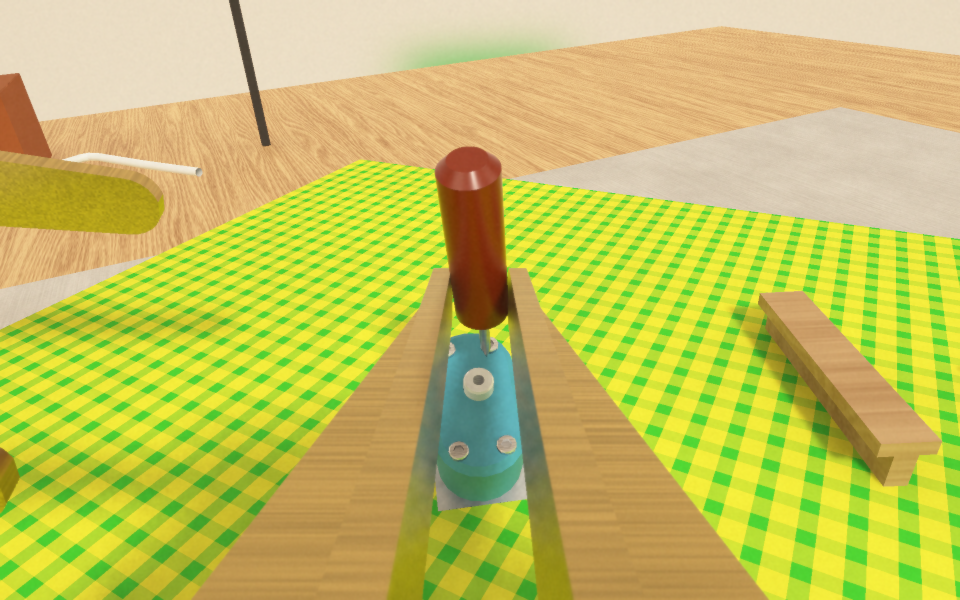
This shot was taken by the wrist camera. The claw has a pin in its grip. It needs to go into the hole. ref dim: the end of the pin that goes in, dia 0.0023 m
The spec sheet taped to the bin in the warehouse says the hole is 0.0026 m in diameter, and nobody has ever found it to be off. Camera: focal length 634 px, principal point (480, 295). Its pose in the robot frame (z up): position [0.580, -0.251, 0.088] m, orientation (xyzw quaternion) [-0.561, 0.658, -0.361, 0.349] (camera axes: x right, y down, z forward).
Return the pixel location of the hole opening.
(478, 380)

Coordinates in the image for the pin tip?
(486, 356)

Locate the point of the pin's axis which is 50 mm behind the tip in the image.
(468, 176)

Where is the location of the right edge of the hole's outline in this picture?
(484, 380)

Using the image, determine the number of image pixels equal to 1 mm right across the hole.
4.5

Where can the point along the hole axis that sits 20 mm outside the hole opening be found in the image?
(478, 330)

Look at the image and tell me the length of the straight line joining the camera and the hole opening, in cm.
14.3 cm

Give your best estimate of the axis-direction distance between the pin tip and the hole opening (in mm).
3 mm

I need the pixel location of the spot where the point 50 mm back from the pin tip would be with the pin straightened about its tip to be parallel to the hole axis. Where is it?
(489, 193)

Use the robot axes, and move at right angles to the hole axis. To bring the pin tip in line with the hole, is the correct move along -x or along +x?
-x

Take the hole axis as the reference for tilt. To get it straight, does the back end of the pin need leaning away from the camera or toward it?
Toward the camera

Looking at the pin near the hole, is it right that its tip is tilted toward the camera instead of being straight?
Yes

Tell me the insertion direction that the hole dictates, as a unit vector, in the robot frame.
[0.40, 0.00, -0.92]

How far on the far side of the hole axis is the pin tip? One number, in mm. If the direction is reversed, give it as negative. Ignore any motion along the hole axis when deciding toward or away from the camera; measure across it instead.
+4

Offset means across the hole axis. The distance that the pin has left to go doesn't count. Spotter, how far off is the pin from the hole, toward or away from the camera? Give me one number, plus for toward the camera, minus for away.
-4 mm

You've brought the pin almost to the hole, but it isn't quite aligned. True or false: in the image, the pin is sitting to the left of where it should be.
False

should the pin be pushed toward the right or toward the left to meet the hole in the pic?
toward the left
